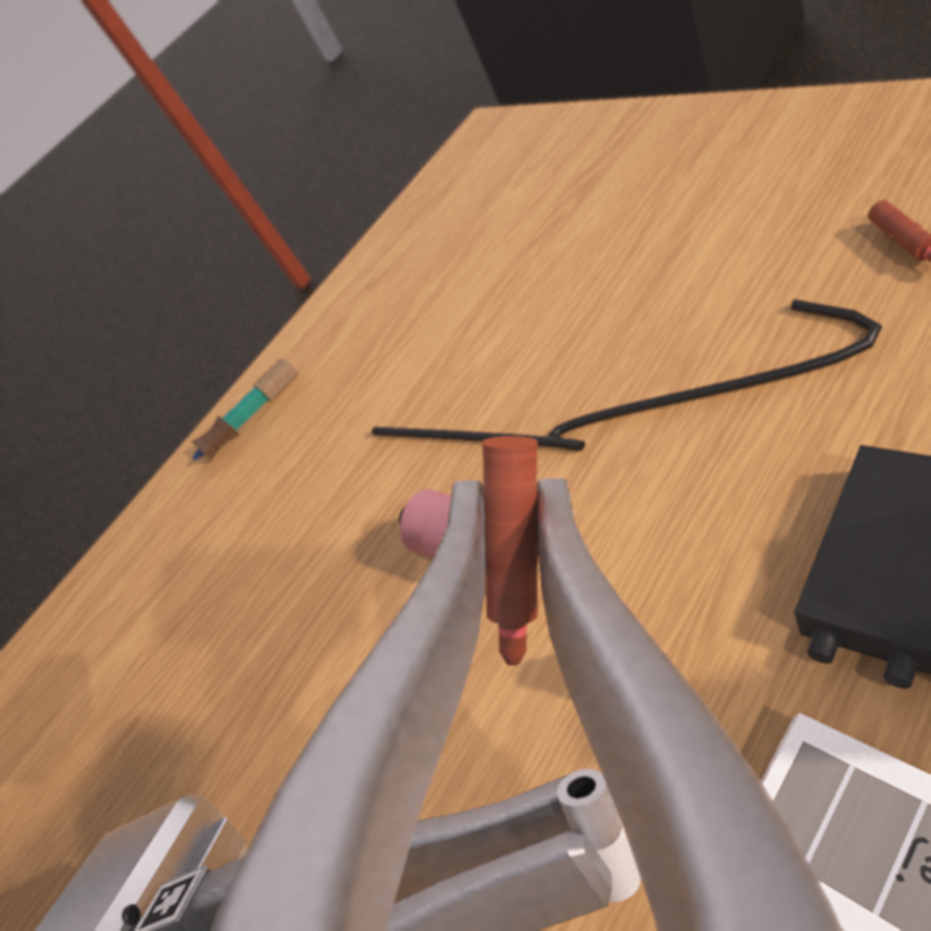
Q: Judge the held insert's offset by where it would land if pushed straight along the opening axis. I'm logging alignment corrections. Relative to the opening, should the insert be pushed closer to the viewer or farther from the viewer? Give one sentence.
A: It should be pushed closer to the viewer.
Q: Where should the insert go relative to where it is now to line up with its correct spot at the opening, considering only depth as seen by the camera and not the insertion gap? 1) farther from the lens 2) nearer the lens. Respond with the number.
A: 2
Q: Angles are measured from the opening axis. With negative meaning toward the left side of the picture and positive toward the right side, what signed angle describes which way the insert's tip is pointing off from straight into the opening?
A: -18°
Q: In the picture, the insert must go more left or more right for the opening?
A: More right
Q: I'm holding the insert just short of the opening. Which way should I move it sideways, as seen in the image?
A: Right.
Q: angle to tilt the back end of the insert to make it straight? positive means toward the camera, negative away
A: +2°
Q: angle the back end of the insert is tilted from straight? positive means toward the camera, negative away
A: -2°
